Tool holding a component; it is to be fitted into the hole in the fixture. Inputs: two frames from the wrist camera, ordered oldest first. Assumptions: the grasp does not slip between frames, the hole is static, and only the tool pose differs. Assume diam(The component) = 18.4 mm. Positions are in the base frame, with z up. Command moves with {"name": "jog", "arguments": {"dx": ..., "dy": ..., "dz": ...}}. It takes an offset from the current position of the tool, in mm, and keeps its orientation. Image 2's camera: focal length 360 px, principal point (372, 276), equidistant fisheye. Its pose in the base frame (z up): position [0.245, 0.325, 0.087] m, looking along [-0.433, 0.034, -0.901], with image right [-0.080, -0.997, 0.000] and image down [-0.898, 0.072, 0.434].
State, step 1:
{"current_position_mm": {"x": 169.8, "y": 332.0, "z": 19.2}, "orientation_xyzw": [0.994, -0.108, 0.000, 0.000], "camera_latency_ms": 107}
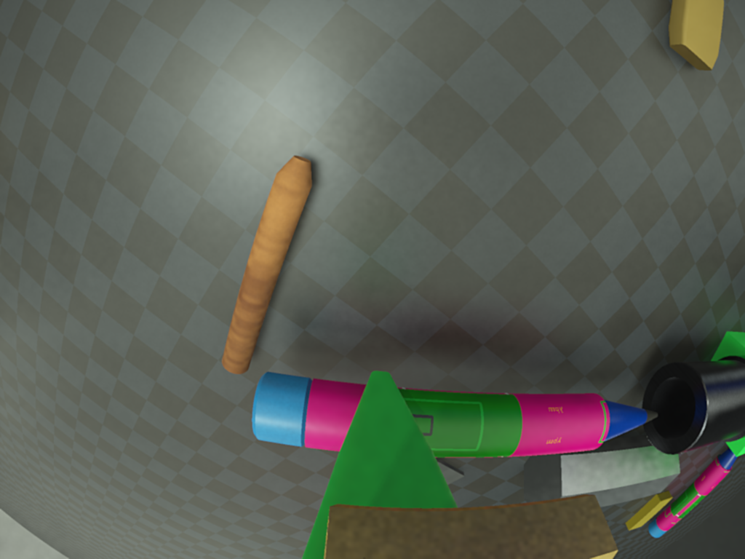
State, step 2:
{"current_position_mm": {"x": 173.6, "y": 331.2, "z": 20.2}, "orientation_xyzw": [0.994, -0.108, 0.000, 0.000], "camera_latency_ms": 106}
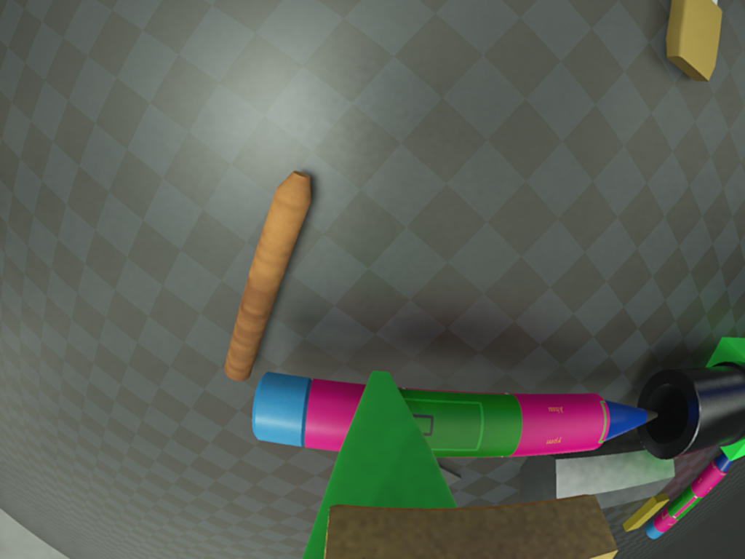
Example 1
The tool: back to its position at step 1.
{"name": "jog", "arguments": {"dx": -3.8, "dy": 0.8, "dz": -1.0}}
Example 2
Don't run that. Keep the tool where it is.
{"name": "jog", "arguments": {"dx": 0.0, "dy": 0.0, "dz": 0.0}}
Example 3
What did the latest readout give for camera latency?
106 ms
